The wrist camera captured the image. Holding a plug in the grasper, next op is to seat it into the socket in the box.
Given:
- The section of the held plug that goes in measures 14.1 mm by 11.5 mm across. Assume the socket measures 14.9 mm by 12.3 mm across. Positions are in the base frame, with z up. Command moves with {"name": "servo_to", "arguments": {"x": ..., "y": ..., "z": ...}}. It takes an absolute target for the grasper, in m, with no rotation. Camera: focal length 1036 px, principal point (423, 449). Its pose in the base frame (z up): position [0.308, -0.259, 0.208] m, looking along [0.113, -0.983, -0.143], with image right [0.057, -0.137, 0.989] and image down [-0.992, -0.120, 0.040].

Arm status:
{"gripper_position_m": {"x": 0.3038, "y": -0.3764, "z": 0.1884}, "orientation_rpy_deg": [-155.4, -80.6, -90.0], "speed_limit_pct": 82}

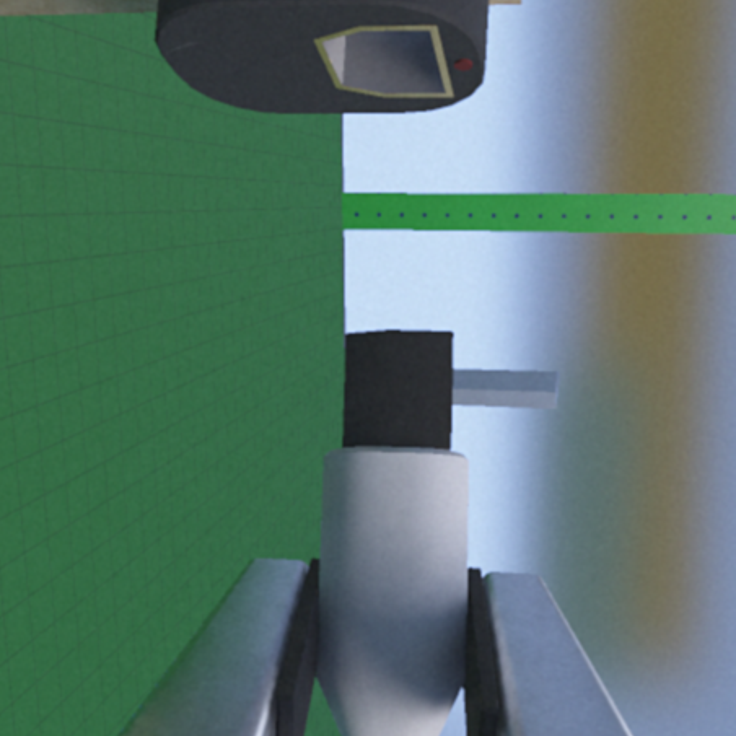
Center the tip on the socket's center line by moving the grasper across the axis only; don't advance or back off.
{"name": "servo_to", "arguments": {"x": 0.3038, "y": -0.3745, "z": 0.1852}}
